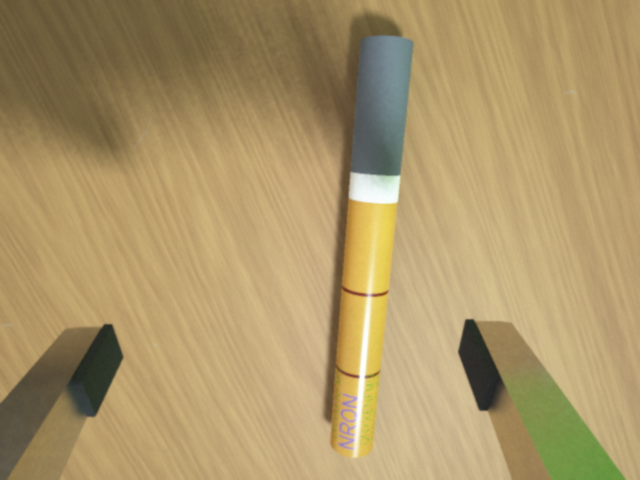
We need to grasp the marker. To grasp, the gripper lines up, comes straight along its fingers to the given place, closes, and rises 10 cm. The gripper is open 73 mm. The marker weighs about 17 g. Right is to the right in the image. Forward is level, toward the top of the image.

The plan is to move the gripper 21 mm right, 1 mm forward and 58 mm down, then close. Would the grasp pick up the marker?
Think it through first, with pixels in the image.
Open fingertips: (254, 262) and (470, 259)
Their height above the table: 8 mm
Way in: clear.
The fingers overlap it by 10 mm from their tips.
Width at the pads: 15 mm
Once gripped, the pads press on it about 5° from head-on.
Weight: about 17 g
Center of mass: (367, 261)
The pads can hold that.
Answer: Yes
